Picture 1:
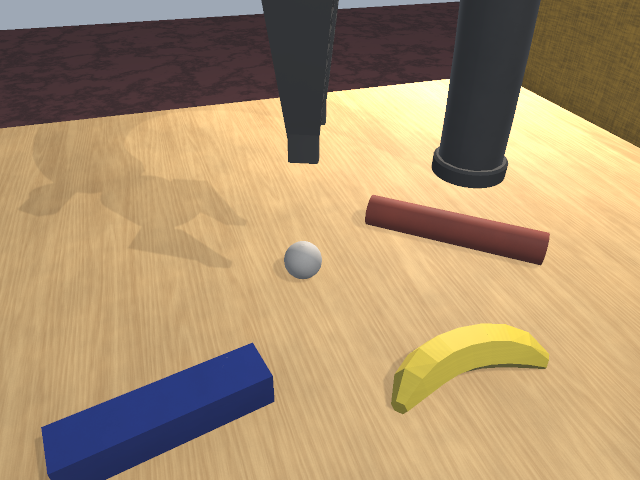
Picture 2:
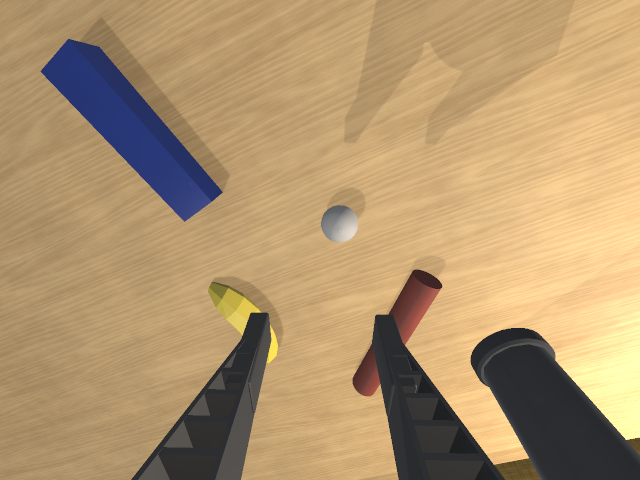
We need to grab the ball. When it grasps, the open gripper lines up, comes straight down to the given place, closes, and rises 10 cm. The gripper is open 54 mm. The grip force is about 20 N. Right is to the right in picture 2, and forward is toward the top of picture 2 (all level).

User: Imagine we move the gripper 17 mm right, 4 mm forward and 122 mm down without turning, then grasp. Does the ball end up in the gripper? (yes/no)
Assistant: yes
